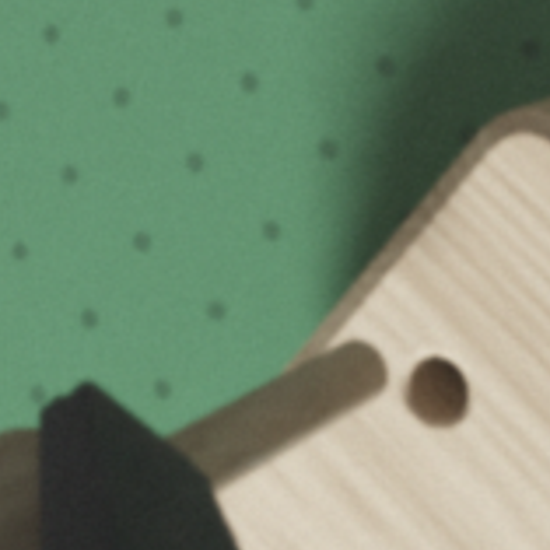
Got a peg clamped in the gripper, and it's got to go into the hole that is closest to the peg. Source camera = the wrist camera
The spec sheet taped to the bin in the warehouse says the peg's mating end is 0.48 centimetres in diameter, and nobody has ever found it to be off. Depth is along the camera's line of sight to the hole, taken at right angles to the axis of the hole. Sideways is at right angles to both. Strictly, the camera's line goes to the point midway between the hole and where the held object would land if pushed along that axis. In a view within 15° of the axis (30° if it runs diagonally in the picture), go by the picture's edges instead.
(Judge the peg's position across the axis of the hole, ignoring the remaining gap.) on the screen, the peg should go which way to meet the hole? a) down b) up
a
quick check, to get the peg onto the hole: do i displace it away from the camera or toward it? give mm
toward the camera, 1 mm
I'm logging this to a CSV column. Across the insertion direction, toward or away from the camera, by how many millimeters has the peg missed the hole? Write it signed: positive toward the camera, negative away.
-1
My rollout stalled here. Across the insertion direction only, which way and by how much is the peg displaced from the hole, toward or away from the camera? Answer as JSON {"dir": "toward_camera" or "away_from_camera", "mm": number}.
{"dir": "away_from_camera", "mm": 1}
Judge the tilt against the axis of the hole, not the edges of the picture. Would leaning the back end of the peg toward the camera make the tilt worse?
No
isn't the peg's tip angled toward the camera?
yes
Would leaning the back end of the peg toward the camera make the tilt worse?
No
